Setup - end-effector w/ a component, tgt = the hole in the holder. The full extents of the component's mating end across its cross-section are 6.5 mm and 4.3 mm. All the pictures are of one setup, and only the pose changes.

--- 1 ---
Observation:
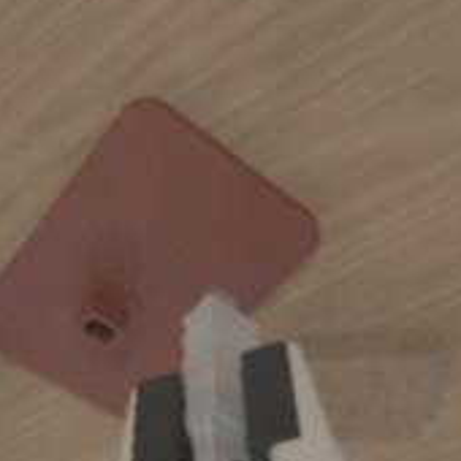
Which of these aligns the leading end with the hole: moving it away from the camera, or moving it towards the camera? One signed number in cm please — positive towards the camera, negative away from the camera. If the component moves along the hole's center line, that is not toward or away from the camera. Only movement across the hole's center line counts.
-1.48
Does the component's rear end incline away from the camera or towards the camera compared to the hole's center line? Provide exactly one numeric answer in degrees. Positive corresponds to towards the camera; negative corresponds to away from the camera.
-1
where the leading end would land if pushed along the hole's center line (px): (219, 294)

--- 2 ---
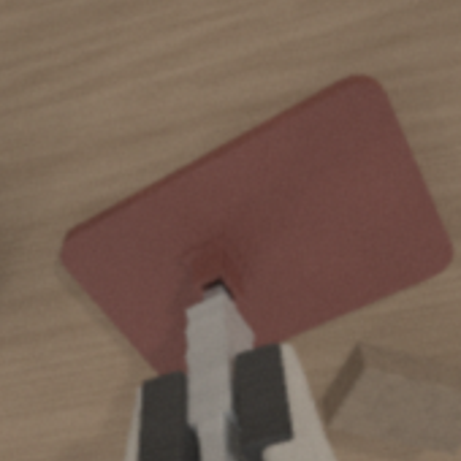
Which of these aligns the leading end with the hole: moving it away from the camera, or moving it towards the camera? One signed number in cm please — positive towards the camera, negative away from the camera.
-0.01
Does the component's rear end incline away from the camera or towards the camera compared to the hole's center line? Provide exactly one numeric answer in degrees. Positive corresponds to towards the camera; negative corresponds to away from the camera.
0
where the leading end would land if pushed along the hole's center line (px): (218, 292)

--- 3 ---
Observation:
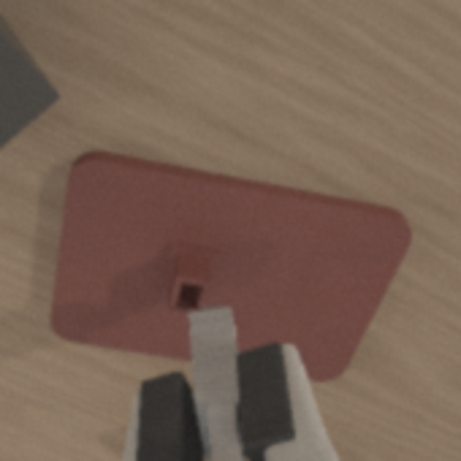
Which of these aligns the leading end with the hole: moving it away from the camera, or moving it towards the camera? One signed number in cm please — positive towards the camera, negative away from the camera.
0.20
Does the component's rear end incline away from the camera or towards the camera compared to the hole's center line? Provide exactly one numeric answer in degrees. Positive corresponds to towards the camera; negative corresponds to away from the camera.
9
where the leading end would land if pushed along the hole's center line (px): (210, 302)

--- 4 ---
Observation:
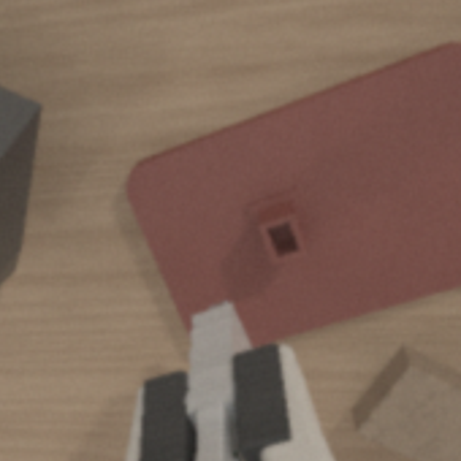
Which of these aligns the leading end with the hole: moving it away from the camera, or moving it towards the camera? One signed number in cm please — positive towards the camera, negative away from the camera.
1.59
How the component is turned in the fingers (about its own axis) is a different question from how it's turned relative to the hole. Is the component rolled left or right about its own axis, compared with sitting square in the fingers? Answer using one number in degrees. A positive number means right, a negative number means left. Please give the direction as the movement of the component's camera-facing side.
-2
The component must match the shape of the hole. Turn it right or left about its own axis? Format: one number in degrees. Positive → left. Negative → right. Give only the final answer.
-2
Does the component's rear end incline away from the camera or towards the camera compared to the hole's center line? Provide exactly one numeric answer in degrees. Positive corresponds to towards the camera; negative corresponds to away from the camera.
-3
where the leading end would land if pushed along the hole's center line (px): (223, 304)

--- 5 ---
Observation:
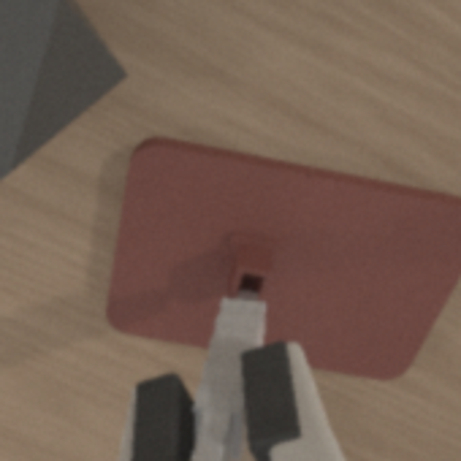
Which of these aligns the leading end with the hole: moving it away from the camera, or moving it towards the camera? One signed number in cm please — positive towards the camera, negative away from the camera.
0.18
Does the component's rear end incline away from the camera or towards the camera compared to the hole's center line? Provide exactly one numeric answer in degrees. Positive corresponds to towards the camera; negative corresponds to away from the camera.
2
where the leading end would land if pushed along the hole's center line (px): (248, 294)

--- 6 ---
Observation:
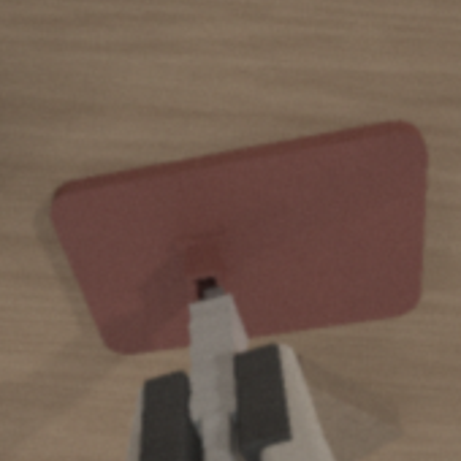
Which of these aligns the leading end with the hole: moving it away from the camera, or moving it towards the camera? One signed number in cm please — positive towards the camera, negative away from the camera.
0.25
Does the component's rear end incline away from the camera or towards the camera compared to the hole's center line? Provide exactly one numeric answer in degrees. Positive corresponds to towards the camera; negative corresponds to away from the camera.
6
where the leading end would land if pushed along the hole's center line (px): (217, 297)

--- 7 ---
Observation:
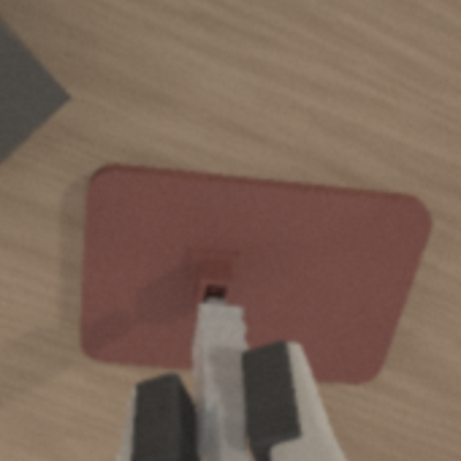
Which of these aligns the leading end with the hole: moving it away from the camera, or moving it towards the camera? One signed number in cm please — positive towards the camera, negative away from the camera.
-0.02
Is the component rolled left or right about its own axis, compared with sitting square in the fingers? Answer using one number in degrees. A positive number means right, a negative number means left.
29
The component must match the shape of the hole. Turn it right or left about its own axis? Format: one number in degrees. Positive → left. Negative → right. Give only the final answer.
0
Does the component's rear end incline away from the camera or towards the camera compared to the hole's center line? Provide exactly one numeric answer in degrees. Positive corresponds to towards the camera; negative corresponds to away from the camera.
0
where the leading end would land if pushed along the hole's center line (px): (213, 298)

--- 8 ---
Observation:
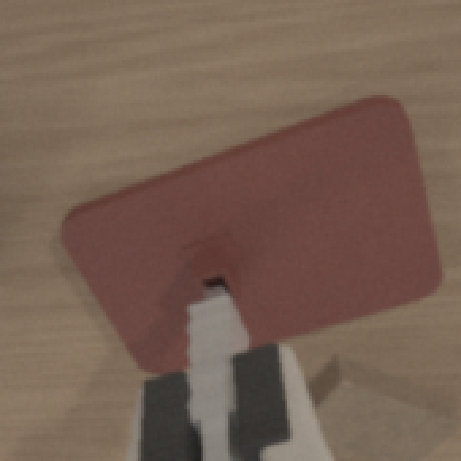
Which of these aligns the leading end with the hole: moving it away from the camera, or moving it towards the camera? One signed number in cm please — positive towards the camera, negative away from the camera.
0.00
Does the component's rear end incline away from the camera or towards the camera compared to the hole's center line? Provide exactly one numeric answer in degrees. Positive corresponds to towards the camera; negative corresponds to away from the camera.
0
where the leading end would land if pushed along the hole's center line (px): (217, 289)
